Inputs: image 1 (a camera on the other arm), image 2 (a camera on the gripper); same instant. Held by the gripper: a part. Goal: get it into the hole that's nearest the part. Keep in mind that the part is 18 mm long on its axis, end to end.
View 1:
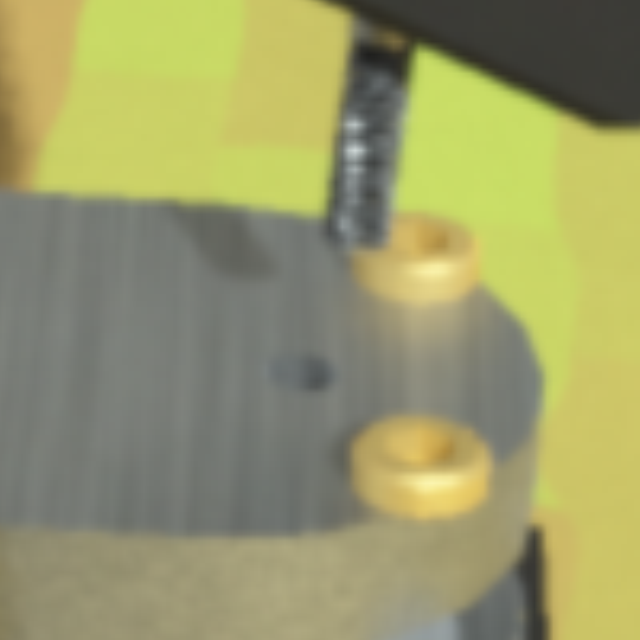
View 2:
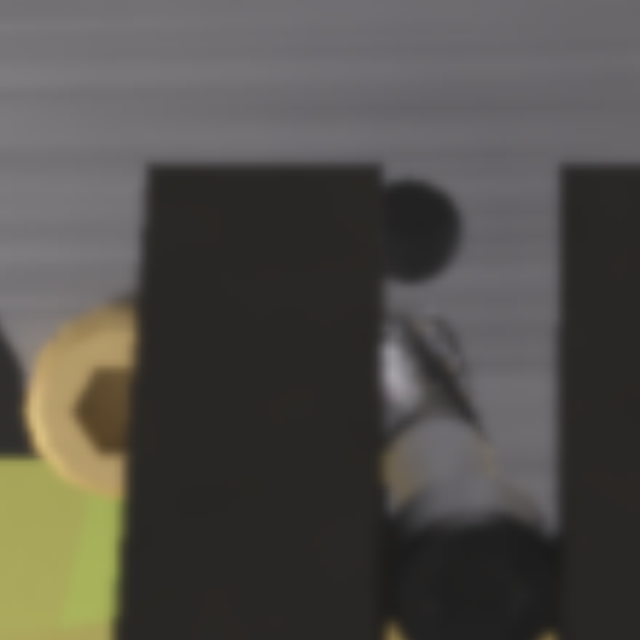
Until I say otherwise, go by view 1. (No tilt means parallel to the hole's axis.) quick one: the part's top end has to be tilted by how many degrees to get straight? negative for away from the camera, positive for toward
+6°

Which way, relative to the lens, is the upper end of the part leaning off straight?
Away from the lens

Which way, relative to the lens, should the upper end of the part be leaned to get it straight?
Toward the lens

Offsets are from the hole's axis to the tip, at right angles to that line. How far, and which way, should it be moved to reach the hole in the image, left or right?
2 mm left

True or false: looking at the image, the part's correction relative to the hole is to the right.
False

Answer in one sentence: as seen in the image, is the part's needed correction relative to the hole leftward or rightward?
Its needed correction is leftward.

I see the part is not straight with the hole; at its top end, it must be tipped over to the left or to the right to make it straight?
It must be tipped to the left.

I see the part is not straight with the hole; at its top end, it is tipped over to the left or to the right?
It is tipped to the right.
